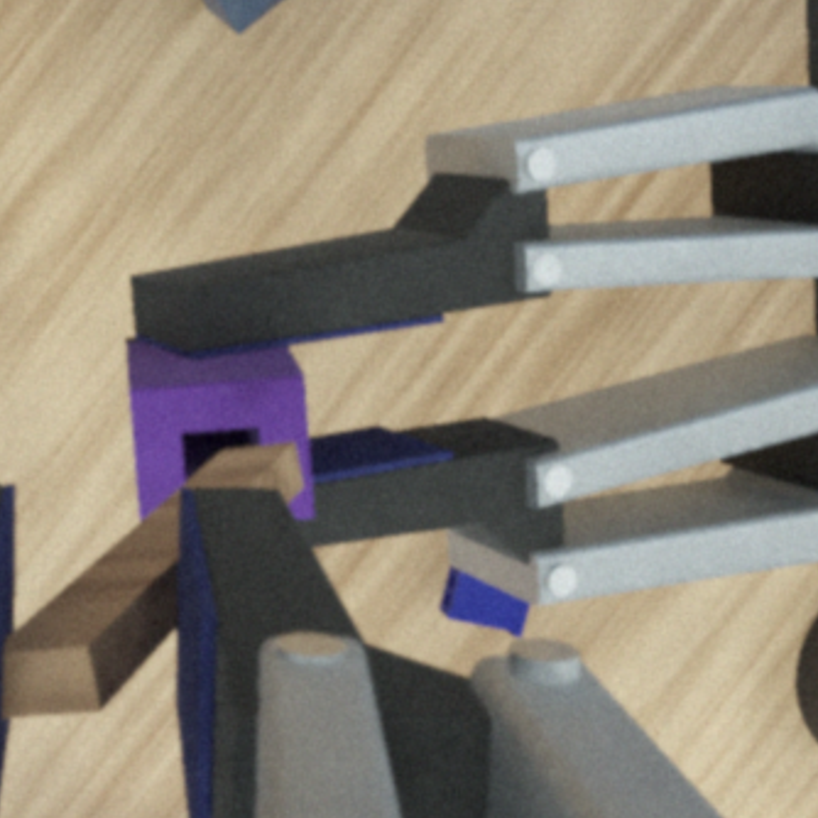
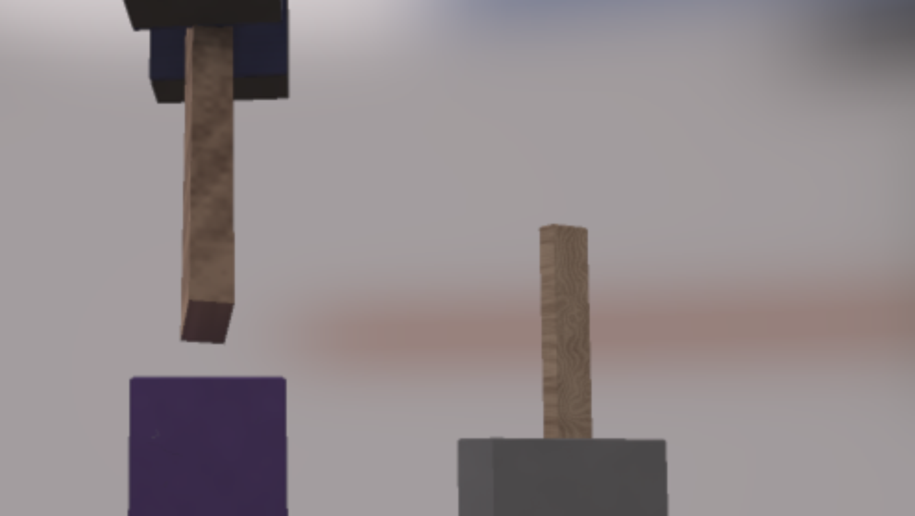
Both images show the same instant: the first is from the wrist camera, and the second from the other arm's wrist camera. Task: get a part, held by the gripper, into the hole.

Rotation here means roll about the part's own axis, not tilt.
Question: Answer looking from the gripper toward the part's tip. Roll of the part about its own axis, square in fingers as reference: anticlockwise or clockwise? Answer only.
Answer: anticlockwise

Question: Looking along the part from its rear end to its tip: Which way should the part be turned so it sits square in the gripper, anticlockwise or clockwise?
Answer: clockwise

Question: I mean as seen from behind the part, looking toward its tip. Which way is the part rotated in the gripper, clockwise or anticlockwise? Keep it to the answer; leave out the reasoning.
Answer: anticlockwise
